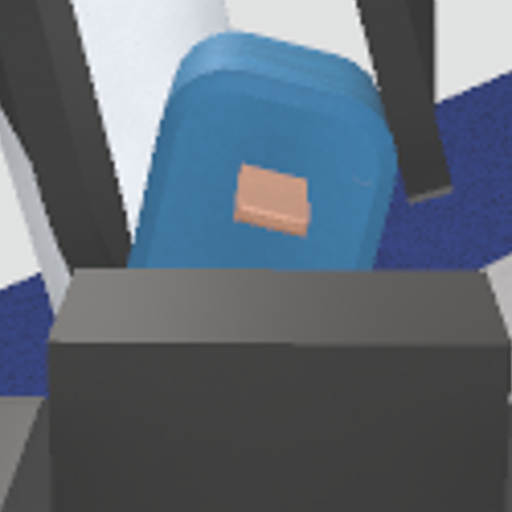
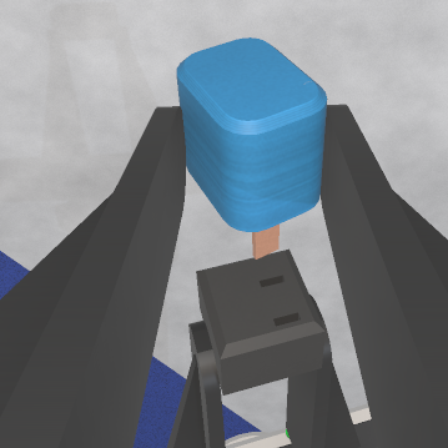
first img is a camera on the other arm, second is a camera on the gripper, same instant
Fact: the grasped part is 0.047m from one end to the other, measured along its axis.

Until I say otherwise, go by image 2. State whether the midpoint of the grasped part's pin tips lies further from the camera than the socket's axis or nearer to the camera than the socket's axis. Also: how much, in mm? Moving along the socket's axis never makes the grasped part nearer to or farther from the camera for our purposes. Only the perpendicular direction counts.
nearer, 3 mm

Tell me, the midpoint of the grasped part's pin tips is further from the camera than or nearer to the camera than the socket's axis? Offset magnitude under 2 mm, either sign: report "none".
nearer

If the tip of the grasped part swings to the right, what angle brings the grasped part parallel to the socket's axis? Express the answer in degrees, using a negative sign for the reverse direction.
0

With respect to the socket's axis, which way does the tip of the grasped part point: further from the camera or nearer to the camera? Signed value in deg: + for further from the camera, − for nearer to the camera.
0

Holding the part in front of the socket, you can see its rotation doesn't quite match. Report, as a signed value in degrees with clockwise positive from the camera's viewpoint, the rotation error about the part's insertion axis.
-13 degrees

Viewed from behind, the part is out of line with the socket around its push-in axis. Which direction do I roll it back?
Clockwise

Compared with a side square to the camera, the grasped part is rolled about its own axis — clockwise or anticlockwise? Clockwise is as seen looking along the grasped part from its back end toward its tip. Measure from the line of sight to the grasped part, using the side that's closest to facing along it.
anticlockwise

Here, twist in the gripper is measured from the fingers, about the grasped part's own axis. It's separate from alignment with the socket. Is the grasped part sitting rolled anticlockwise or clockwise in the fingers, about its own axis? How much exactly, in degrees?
anticlockwise, 29°
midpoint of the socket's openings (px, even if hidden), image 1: (352, 411)
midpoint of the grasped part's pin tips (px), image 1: (254, 291)
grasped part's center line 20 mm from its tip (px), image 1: (256, 237)
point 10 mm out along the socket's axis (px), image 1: (348, 370)
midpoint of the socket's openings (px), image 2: (279, 299)
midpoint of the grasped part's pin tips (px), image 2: (252, 235)
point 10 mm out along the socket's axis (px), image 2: (280, 276)
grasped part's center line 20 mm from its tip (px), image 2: (251, 174)
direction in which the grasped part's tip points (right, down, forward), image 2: [0.03, 0.81, 0.59]
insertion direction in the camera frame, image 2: [0.03, 0.80, 0.59]
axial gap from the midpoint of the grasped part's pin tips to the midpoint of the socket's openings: 30 mm
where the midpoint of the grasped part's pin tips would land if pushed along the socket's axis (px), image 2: (253, 308)
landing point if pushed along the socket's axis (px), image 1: (247, 400)
